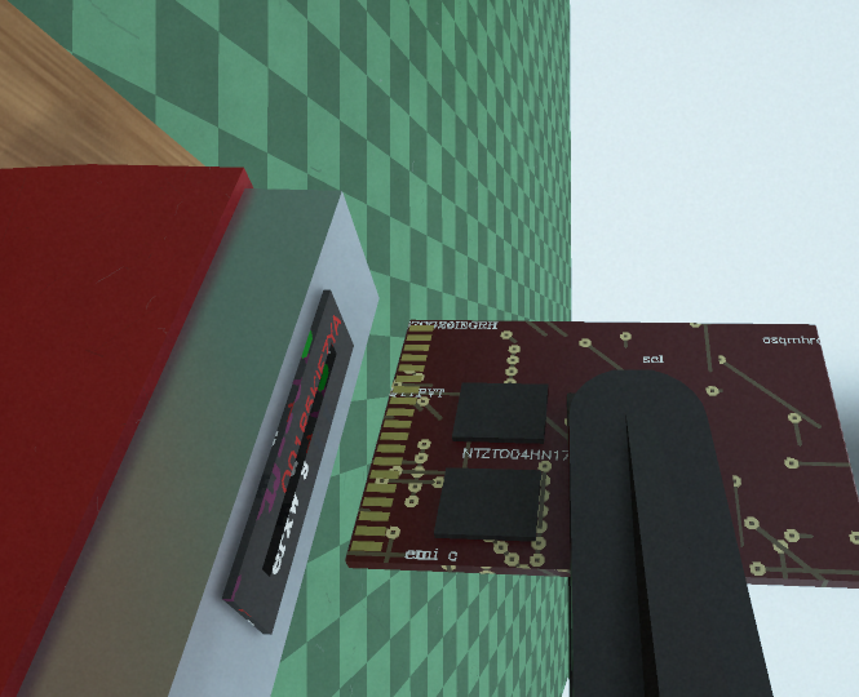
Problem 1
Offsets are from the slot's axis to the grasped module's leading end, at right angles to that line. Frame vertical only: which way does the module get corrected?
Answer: Toward the bottom
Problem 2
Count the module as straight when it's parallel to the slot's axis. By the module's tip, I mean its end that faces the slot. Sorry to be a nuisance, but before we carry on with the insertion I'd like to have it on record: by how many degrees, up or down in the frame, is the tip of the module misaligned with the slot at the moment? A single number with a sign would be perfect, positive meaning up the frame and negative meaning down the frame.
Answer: -2°
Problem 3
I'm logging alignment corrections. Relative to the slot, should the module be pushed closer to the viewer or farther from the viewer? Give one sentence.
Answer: It should be pushed farther from the viewer.
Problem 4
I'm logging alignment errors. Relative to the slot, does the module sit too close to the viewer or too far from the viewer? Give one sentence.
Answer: It sits too close to the viewer.
